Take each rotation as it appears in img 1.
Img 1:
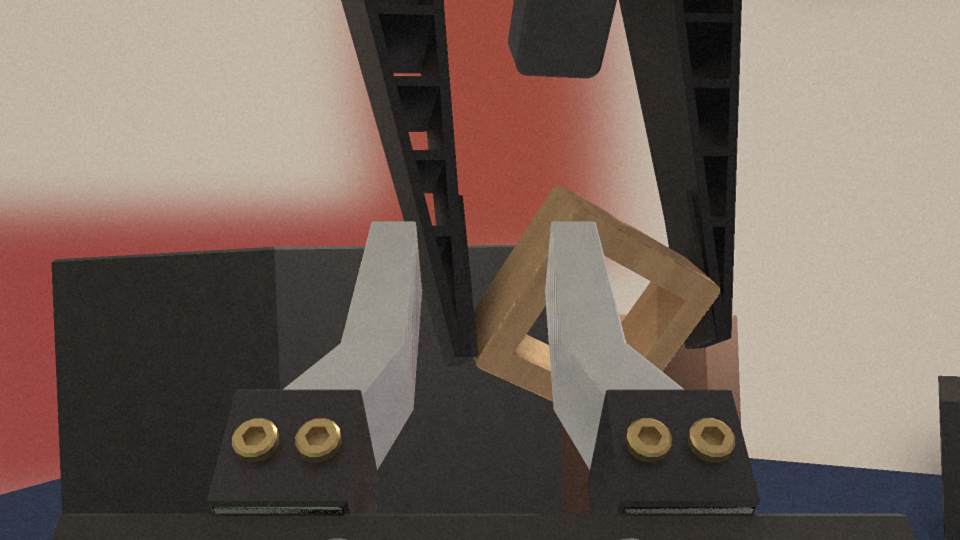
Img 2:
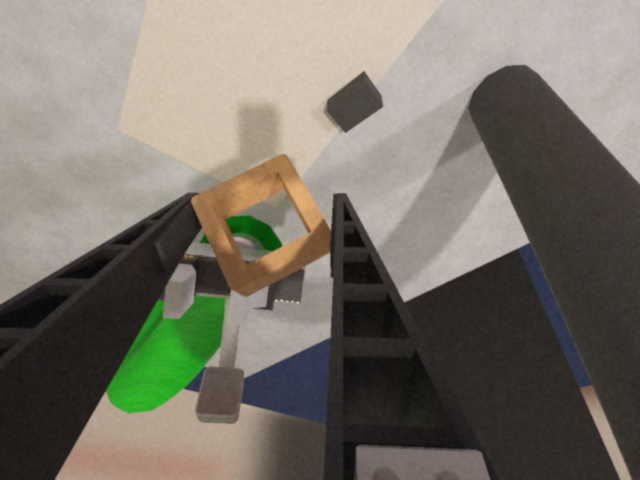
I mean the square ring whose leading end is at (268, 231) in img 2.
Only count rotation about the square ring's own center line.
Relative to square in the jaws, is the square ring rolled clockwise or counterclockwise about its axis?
clockwise

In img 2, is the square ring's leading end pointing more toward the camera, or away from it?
away

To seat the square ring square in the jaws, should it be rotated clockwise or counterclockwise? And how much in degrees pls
counterclockwise, 30°

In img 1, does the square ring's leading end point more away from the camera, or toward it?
toward
